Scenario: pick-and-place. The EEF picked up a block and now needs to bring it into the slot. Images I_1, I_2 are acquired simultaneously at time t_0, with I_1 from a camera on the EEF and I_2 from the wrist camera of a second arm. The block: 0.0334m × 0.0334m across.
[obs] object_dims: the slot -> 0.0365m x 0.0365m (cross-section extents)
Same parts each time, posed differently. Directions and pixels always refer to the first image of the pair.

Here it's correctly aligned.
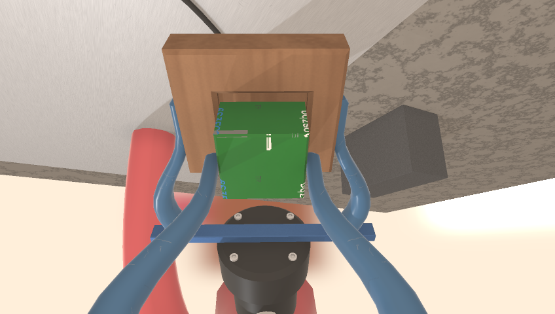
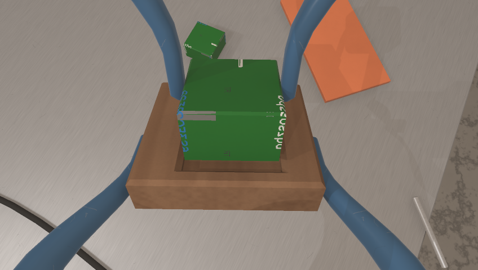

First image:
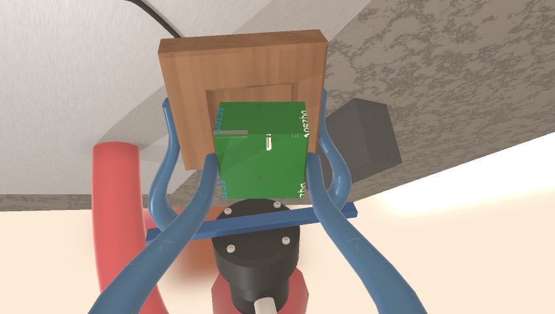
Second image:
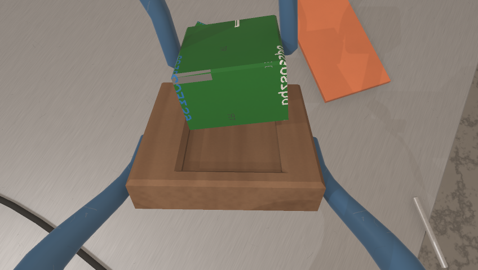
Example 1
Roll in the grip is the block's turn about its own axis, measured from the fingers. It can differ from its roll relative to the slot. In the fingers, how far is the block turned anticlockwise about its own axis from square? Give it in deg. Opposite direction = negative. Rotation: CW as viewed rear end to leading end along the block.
0
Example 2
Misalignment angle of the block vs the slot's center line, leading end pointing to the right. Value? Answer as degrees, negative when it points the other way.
9
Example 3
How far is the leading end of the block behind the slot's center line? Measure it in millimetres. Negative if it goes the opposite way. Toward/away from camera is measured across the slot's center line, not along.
-4.2
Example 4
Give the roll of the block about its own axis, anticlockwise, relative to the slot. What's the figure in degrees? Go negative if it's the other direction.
0
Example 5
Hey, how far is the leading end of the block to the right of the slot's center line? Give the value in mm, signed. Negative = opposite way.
2.9
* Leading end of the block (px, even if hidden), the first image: [263, 134]
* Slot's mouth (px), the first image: [254, 124]
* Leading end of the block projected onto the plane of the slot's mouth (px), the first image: [259, 115]
